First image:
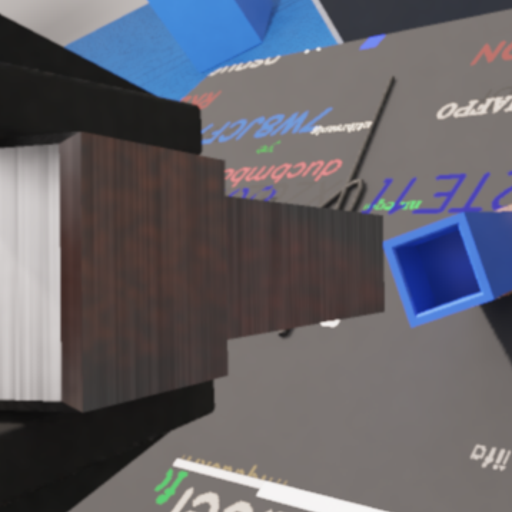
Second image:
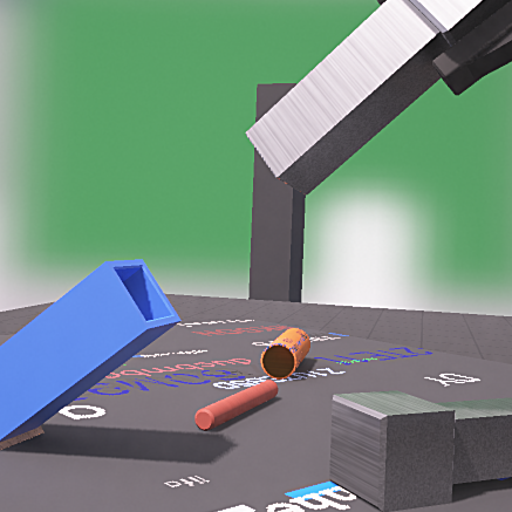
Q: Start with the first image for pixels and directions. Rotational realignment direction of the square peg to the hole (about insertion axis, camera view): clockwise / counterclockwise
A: counterclockwise
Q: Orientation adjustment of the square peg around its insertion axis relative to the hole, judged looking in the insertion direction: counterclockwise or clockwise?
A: counterclockwise
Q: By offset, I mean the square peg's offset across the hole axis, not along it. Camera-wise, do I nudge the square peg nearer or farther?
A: nearer
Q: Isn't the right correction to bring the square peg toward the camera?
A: Yes
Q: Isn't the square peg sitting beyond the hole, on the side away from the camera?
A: Yes
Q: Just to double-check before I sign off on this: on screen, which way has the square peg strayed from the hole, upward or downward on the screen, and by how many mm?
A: Upward, 4.7 mm
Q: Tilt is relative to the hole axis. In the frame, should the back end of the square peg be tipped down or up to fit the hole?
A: down
